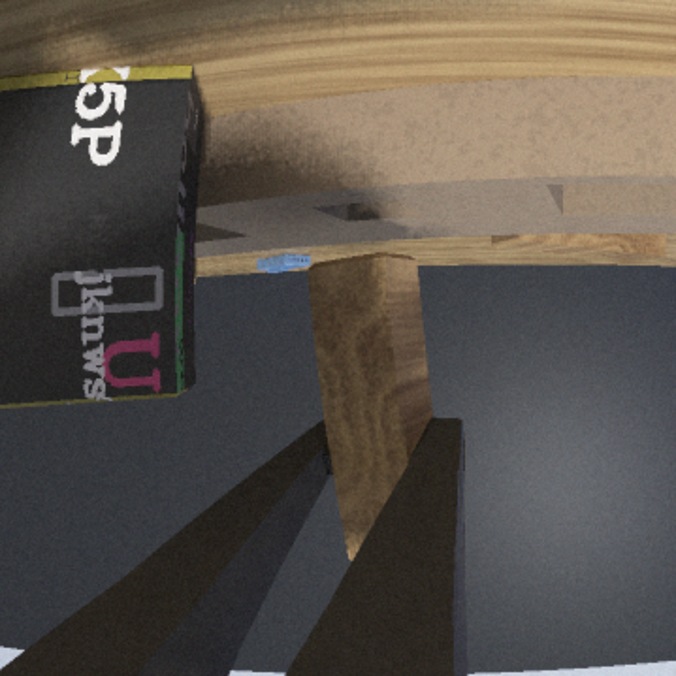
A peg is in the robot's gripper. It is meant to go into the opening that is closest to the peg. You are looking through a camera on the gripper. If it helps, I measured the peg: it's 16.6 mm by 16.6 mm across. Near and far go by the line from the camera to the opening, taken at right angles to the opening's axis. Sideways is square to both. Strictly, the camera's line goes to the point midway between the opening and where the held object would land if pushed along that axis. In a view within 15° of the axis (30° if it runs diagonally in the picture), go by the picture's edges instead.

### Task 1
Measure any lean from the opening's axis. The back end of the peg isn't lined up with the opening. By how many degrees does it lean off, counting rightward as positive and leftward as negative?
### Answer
+5.6°
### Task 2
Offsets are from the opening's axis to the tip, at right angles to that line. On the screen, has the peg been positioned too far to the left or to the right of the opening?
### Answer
It has been positioned too far to the left.
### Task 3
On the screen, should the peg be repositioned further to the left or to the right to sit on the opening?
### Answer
It should be repositioned further to the right.
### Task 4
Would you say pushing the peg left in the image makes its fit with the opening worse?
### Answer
Yes
